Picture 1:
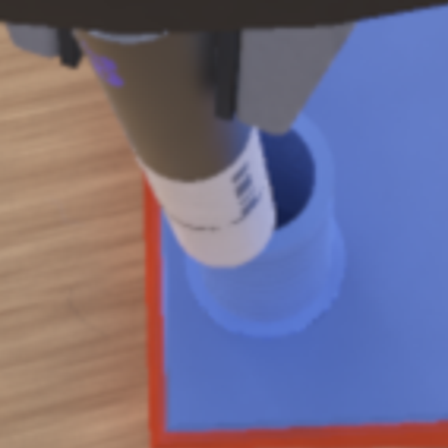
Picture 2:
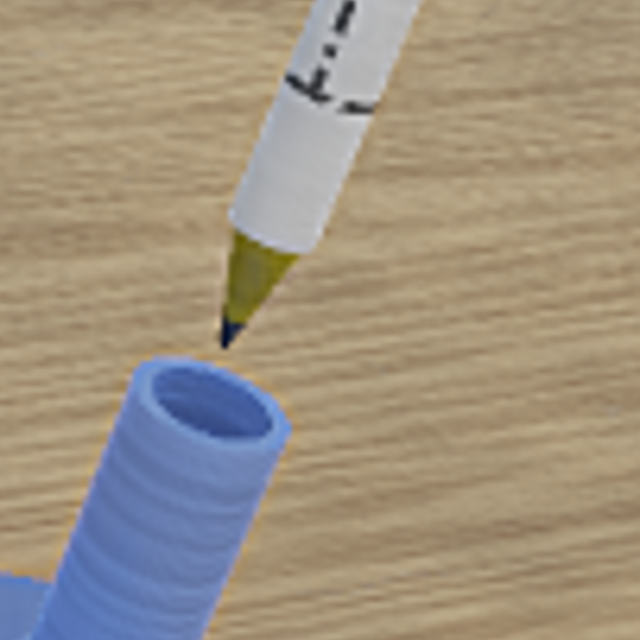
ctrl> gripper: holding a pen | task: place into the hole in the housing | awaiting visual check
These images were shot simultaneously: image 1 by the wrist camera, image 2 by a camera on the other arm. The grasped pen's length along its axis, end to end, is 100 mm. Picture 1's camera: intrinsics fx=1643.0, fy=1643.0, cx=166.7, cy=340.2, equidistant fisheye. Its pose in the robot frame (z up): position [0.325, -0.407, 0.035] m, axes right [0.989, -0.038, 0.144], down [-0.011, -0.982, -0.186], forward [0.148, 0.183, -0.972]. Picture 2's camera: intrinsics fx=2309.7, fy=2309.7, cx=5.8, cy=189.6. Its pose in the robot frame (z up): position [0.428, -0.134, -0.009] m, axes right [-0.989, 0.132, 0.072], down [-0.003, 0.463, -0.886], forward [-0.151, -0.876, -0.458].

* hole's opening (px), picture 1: (254, 174)
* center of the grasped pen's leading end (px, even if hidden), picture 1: (234, 248)
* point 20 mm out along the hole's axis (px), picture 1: (247, 123)
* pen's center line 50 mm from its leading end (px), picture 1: (193, 131)
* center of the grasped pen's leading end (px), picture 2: (223, 345)
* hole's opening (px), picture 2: (211, 404)
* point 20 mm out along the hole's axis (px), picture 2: (271, 256)
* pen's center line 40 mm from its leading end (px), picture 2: (349, 44)
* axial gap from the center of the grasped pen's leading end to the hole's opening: 0.27 cm
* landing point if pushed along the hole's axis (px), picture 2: (215, 364)
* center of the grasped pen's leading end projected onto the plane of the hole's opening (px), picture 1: (235, 253)

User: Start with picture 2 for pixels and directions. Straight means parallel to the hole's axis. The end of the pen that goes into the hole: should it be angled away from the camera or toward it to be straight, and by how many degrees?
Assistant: Away from the camera, 2°

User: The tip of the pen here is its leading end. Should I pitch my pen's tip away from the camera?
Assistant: Yes.

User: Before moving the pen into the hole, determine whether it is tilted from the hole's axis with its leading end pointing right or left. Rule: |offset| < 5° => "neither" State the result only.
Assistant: neither

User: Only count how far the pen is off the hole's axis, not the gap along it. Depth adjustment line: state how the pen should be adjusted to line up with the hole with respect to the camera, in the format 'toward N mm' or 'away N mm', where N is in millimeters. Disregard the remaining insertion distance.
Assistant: toward 9.8 mm

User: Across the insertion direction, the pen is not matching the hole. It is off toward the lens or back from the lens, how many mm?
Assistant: Back from the lens, 9.8 mm.
